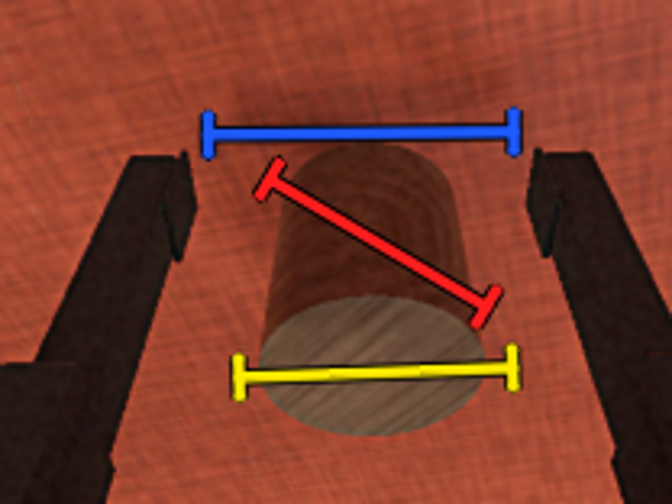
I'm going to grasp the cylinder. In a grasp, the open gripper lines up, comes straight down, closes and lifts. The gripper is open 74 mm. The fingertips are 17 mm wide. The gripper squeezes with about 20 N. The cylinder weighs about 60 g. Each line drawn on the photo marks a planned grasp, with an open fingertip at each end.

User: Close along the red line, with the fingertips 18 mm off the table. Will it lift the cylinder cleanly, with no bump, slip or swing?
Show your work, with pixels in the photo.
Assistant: Open fingertips: (269, 179) and (486, 306)
Way in: clear.
The fingers overlap it by 32 mm from their tips.
Width at the pads: 50 mm
Once gripped, the pads press on it head-on.
Weight: about 60 g
Center of mass: (370, 281), 7 mm horizontally from the middle of where it's gripped
The pads can hold that.
Answer: Yes
